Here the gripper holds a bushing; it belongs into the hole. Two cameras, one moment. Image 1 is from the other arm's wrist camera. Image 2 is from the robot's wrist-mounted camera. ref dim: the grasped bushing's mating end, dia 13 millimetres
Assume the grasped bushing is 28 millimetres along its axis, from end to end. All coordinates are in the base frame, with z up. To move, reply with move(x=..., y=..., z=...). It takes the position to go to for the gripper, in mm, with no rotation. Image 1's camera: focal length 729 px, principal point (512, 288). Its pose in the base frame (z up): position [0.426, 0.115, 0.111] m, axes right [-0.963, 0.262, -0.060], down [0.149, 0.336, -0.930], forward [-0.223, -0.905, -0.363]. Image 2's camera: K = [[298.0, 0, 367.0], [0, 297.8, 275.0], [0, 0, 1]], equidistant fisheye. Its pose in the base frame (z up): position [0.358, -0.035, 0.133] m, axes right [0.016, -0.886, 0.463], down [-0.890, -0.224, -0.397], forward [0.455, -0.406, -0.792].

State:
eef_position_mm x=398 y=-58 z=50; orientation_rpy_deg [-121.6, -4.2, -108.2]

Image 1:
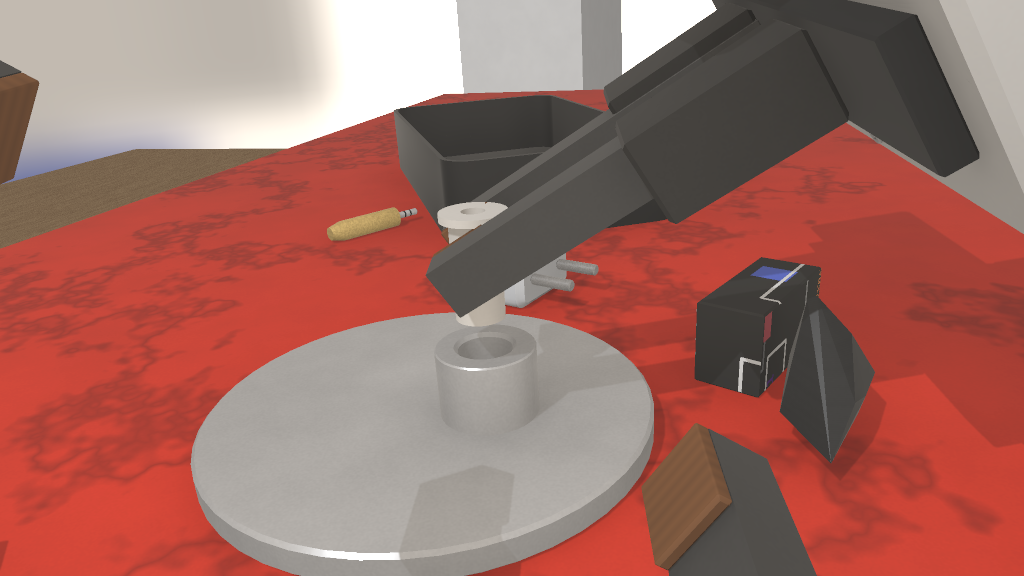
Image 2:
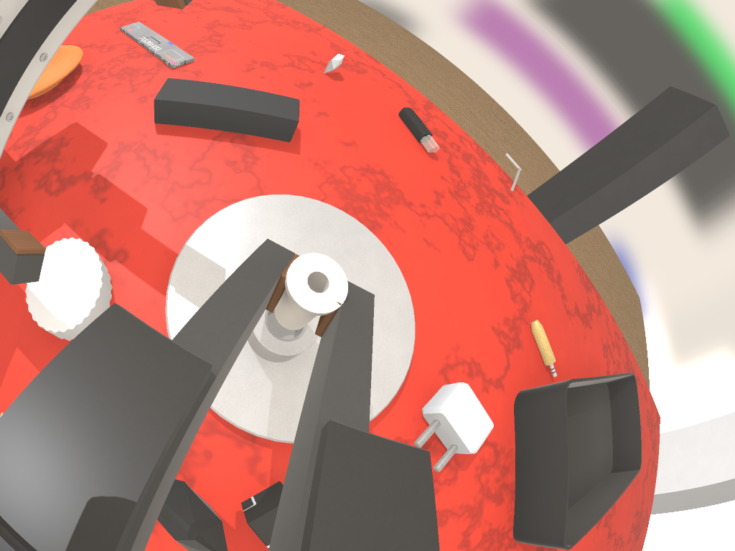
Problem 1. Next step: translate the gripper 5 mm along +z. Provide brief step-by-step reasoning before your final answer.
Now at x=398 y=-58 z=50
Move by x=0 y=0 z=5
x: 398 + 0 = 398
y: -58 + 0 = -58
z: 50 + 5 = 55
=> move(x=398, y=-58, z=55)
